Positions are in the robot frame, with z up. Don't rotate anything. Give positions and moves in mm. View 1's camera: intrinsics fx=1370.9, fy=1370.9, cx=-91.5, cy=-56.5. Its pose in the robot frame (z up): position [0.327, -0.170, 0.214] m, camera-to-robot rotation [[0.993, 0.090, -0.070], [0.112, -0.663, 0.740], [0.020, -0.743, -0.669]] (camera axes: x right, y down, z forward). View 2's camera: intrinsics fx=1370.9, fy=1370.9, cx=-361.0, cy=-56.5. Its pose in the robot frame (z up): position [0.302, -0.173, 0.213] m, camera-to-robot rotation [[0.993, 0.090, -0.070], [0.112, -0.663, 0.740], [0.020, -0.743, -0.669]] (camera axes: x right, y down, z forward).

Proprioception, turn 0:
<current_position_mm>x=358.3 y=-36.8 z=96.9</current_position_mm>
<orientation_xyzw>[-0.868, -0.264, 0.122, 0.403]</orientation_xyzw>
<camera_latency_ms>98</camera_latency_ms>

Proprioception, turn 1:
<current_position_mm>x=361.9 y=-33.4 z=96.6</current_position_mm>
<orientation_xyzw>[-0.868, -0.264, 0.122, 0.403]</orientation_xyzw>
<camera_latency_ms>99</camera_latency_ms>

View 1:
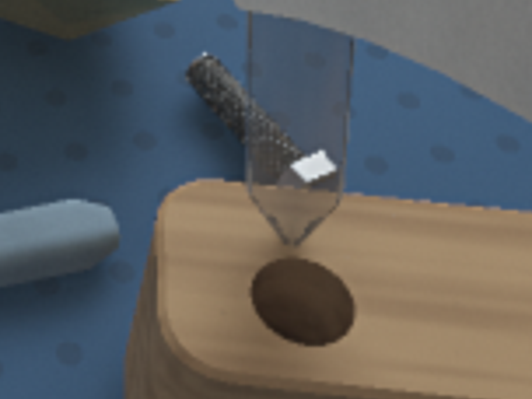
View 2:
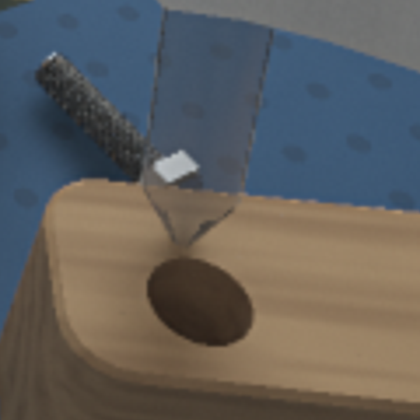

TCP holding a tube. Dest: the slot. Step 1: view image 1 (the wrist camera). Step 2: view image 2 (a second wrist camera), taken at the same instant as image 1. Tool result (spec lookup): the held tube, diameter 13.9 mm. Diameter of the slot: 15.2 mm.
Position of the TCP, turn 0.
x=358.3 y=-36.8 z=96.9

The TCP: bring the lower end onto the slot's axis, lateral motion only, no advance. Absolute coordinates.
x=362.5 y=-44.3 z=96.6
